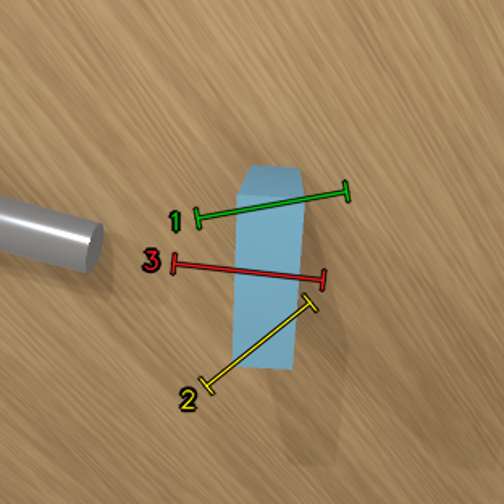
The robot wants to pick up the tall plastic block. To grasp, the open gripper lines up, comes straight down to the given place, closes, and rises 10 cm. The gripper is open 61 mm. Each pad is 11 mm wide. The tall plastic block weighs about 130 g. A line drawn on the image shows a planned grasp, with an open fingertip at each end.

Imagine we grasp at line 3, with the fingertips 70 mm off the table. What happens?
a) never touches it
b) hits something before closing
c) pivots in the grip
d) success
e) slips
d
